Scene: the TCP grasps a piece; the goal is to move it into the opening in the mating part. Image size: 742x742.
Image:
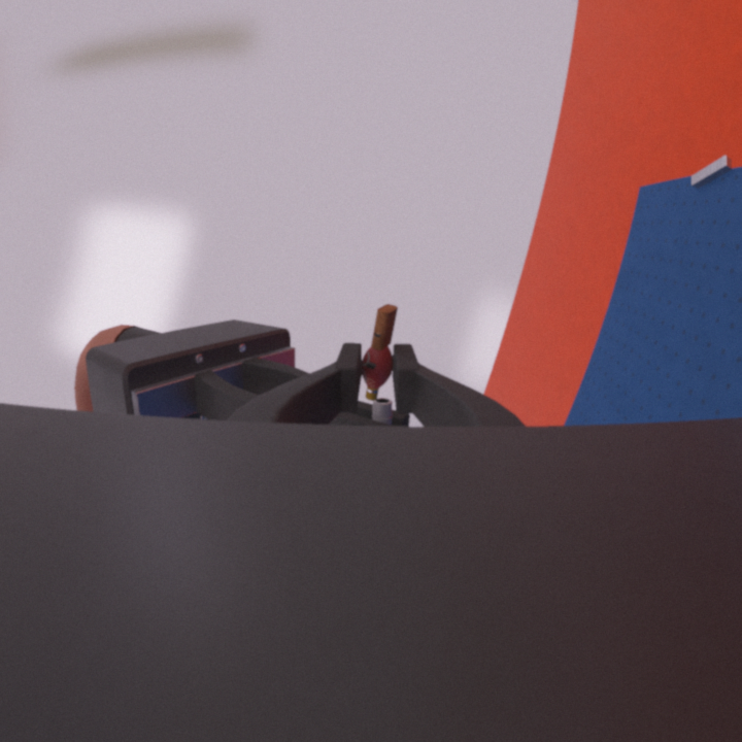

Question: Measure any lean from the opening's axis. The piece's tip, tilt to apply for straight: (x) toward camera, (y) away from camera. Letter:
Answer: x
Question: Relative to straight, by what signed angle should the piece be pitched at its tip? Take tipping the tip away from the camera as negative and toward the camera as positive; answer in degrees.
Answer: +11°
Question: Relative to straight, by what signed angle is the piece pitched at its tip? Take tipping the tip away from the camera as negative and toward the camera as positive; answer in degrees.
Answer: -11°
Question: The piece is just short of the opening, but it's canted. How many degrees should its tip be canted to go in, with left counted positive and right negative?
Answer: -9°
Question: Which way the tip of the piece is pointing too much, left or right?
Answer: It points too much to the left.
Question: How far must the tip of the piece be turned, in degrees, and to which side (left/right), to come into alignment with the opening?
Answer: 9 degrees, right
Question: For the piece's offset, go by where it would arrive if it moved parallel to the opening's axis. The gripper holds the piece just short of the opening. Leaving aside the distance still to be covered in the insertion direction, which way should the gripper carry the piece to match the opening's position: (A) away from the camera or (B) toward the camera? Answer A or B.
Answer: A
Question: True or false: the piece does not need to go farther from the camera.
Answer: False
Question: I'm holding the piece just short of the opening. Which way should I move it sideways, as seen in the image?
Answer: Right.
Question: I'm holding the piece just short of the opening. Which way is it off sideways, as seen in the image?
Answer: Left.
